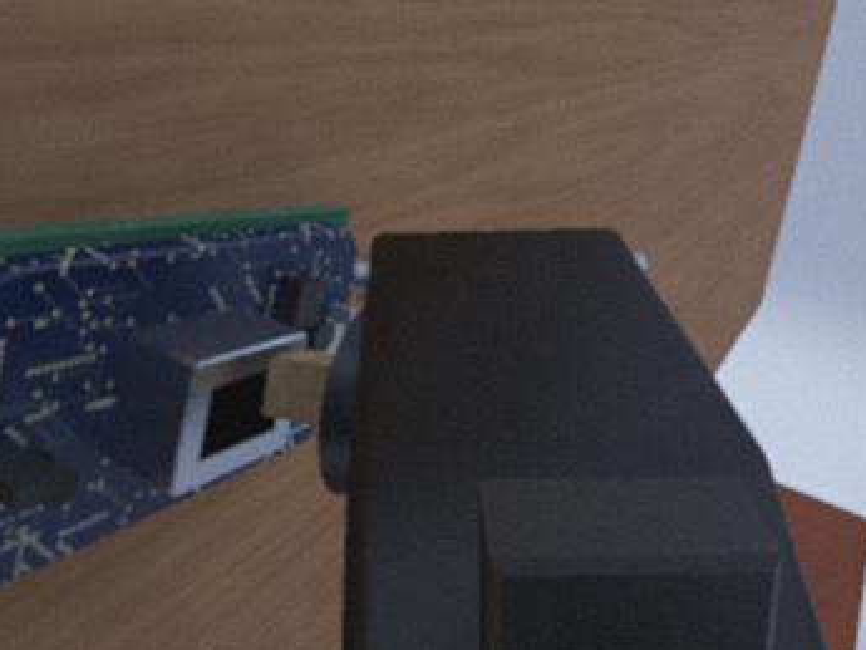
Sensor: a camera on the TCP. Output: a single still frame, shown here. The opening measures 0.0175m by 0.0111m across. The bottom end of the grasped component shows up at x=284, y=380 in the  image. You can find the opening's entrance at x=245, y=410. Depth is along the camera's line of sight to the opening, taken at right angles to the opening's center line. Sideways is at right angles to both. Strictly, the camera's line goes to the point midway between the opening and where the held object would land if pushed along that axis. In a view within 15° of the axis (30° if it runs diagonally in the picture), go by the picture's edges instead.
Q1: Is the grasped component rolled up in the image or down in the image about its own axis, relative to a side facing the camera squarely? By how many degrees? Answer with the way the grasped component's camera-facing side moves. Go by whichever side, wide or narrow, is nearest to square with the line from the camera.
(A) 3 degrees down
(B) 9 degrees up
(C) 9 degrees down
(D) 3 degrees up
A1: C
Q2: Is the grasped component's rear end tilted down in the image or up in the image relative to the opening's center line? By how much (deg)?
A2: 13 degrees up
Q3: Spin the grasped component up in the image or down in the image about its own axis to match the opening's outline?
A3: Down
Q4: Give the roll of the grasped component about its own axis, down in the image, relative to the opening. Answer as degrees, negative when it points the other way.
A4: -11
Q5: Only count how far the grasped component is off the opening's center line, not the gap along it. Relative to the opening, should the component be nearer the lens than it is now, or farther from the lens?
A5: Nearer
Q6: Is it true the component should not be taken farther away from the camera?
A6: Yes
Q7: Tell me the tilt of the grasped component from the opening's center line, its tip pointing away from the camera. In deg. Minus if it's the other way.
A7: -9
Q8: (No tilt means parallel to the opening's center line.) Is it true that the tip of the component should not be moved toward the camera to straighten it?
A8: Yes
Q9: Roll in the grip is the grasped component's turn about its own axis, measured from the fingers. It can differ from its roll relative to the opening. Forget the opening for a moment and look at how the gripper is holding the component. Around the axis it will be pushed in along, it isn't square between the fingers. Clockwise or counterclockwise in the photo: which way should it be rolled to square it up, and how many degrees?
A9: counterclockwise, 26 degrees
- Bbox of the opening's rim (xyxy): [199, 365, 286, 459]
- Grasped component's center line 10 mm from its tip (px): x=342, y=391
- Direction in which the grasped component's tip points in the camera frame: [-0.96, -0.10, 0.28]
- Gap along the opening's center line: 2 mm
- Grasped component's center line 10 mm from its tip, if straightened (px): x=334, y=404
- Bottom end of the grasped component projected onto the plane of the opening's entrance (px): x=273, y=375
